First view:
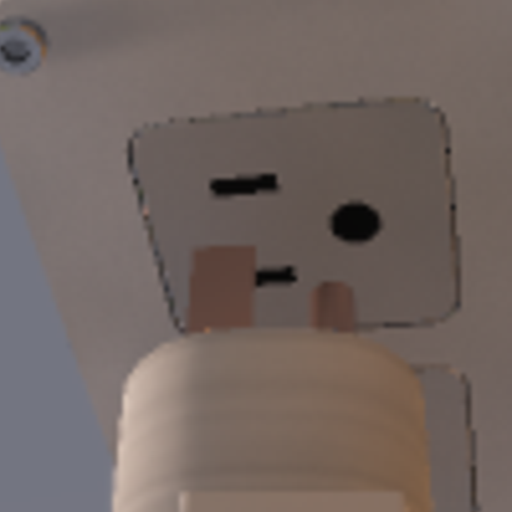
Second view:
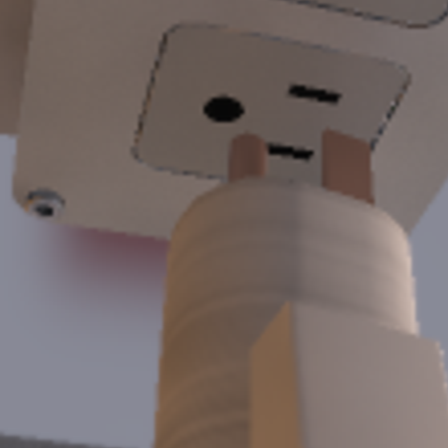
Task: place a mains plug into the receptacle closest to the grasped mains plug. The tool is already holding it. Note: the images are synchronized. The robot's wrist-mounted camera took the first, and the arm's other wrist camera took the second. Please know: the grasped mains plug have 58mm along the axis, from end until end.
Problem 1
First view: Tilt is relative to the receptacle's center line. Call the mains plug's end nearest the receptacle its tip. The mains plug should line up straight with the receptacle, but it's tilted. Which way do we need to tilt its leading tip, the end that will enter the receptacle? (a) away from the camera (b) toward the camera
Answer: a
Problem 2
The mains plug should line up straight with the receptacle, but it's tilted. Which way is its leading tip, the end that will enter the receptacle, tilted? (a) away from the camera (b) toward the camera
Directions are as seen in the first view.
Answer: b
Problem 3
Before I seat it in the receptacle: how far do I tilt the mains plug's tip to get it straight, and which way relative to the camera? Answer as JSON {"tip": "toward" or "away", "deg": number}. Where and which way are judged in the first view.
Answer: {"tip": "away", "deg": 5}
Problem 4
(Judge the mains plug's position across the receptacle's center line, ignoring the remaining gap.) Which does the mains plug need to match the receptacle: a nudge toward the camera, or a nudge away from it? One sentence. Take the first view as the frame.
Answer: It needs a nudge toward the camera.
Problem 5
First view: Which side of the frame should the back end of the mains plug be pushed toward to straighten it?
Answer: Left
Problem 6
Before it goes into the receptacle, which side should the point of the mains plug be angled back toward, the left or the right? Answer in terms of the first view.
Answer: It should be angled back toward the right.
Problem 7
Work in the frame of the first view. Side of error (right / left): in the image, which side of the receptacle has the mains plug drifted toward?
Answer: Left
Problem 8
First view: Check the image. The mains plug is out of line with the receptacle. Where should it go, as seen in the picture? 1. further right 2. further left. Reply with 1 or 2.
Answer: 1
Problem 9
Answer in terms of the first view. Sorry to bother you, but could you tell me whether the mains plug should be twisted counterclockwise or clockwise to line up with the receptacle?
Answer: Counterclockwise
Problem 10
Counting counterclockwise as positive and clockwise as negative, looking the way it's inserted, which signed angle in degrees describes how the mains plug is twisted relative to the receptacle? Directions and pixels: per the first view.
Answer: -9°
